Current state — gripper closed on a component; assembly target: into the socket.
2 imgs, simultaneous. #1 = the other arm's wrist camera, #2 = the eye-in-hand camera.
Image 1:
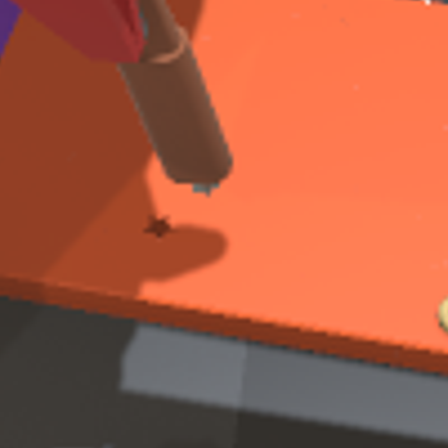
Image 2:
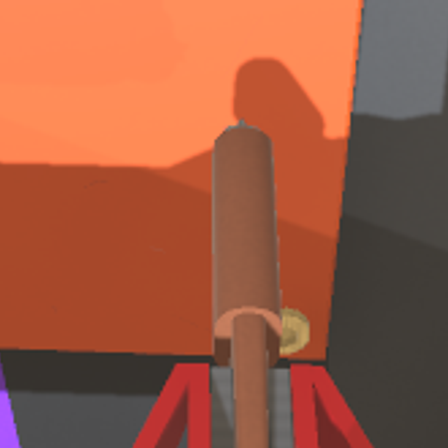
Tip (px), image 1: [207, 186]
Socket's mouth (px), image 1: [159, 226]
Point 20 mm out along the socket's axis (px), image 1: [143, 139]
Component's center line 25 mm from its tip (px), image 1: [158, 65]
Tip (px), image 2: [240, 131]
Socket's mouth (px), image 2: [242, 137]
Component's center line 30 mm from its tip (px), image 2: [247, 348]
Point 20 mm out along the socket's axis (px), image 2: [242, 241]
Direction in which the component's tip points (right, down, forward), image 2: [0.02, -0.75, 0.66]
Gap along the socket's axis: 11 mm
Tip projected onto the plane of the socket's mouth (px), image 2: [240, 77]
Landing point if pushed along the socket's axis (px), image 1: [212, 232]
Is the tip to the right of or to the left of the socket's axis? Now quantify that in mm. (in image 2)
0 mm
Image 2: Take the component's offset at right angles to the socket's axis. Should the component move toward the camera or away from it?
away
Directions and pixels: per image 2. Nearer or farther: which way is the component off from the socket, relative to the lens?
Nearer
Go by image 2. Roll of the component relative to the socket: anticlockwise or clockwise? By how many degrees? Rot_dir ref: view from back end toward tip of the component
0°
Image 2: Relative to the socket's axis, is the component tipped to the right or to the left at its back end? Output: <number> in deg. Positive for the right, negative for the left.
1
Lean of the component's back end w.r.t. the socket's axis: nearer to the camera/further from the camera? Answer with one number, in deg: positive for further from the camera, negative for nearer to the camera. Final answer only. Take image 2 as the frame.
9
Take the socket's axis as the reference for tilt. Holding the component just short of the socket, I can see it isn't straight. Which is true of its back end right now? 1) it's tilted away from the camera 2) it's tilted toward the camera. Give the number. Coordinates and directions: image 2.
1
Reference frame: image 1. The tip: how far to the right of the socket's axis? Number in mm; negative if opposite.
7
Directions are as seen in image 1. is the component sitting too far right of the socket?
yes
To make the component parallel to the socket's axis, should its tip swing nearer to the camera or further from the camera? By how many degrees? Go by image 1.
Further, 2°
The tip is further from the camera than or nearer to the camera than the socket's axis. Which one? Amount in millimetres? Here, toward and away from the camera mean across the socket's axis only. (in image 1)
Nearer, 2 mm
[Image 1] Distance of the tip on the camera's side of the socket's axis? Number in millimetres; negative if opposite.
2
